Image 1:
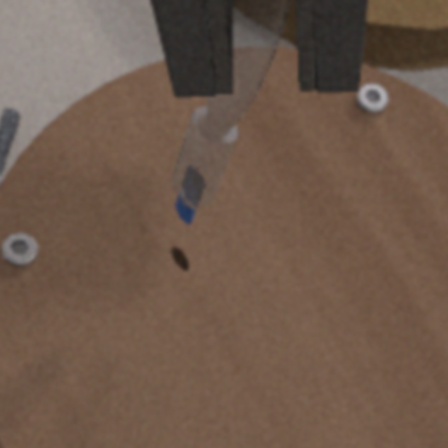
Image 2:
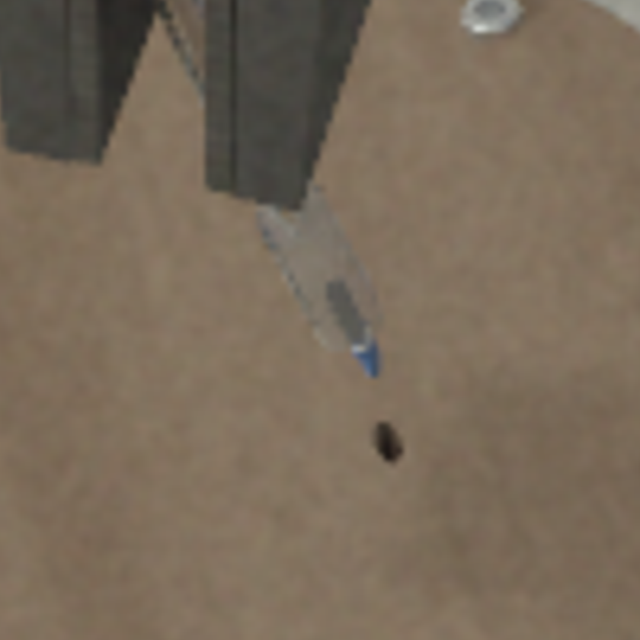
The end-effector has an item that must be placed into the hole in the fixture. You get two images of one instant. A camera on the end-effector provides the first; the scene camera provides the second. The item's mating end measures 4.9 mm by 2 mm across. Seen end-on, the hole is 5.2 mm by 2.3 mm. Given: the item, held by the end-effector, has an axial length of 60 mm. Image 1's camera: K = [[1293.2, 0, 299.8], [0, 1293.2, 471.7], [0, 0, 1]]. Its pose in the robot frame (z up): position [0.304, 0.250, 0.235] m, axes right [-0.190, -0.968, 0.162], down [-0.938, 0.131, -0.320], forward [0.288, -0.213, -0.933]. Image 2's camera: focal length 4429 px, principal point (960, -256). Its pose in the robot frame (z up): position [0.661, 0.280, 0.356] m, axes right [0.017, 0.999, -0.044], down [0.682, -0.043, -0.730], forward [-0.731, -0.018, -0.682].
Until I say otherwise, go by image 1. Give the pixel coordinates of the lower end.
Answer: (183, 213)

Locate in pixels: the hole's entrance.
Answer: (180, 258)

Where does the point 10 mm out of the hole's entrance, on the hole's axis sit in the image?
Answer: (184, 230)

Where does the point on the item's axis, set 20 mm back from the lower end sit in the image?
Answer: (212, 134)

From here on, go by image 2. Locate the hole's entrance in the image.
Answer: (387, 442)

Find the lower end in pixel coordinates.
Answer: (370, 357)

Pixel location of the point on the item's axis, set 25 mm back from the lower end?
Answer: (283, 197)

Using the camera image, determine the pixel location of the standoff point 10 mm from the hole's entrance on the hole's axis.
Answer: (373, 373)

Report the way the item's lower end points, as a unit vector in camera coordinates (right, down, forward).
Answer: [0.20, 0.65, 0.74]

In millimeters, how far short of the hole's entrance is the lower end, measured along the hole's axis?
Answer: 13.6 mm

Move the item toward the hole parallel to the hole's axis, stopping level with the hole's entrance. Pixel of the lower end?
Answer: (390, 451)

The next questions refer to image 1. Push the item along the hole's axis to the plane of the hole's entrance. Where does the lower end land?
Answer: (177, 252)

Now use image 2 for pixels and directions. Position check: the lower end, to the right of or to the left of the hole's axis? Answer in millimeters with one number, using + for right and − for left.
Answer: 0.1

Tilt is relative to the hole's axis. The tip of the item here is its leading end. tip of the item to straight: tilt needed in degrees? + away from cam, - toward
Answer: -3.0°

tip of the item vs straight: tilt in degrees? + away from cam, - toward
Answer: +3.0°

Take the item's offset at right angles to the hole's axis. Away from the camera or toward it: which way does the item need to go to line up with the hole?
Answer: away

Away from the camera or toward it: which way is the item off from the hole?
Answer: toward

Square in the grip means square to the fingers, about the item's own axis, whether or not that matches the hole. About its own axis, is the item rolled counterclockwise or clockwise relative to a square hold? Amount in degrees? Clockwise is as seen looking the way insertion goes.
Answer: 28.8 degrees counterclockwise

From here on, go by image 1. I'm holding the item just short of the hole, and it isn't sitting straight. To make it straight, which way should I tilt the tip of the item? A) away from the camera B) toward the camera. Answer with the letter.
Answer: A

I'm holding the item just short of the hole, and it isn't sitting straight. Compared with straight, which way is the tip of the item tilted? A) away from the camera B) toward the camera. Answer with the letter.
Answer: B
